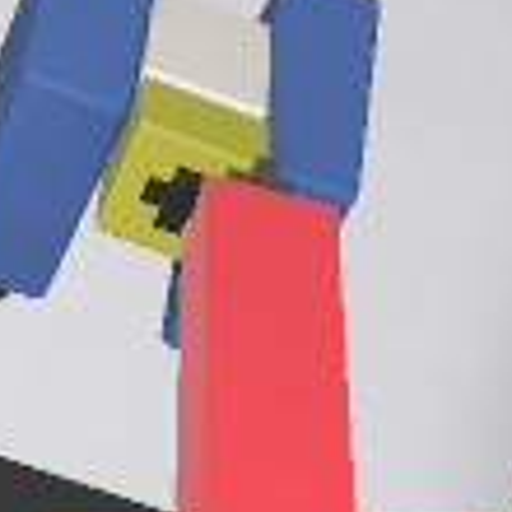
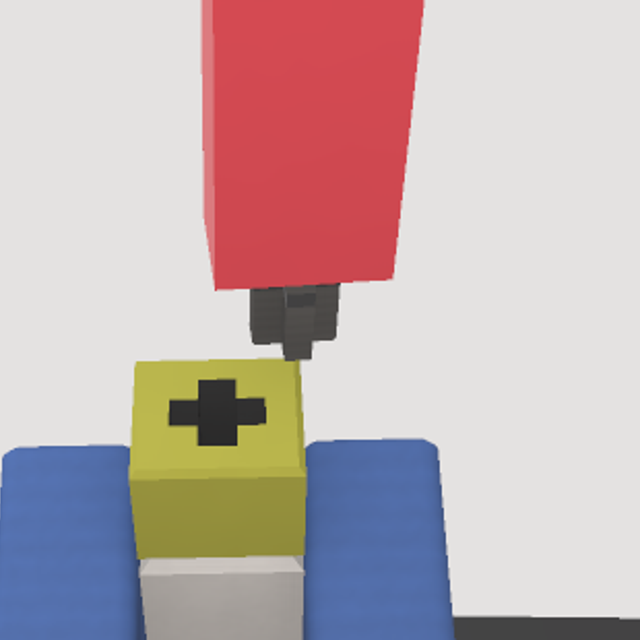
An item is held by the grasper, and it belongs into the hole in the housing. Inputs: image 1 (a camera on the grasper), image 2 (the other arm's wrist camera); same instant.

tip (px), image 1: (257, 184)
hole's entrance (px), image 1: (179, 200)
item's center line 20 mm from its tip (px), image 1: (260, 339)
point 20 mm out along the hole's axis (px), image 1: (168, 352)
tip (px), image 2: (292, 334)
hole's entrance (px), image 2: (217, 411)
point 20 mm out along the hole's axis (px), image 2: (204, 96)
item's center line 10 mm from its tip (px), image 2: (299, 187)
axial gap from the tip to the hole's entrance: 1.8 mm
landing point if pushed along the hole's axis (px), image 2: (292, 358)
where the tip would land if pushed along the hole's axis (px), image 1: (258, 171)
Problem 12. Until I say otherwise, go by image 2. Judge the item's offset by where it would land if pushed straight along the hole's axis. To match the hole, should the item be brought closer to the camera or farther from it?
Closer
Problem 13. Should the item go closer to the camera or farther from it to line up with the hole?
Closer
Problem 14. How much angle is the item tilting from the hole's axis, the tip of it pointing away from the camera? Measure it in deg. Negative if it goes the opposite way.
-0.1
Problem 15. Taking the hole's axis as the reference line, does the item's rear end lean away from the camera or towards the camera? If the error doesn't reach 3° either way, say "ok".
ok
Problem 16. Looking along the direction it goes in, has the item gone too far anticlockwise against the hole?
Yes
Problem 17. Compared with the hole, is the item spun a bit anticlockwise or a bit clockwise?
anticlockwise
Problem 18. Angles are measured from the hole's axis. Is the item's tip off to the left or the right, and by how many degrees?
The left, 1.5°
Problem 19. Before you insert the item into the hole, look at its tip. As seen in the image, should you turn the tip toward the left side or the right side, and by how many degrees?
The right side, 1.5 degrees
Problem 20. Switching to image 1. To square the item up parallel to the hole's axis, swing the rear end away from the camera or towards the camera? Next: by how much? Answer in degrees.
0.4° towards
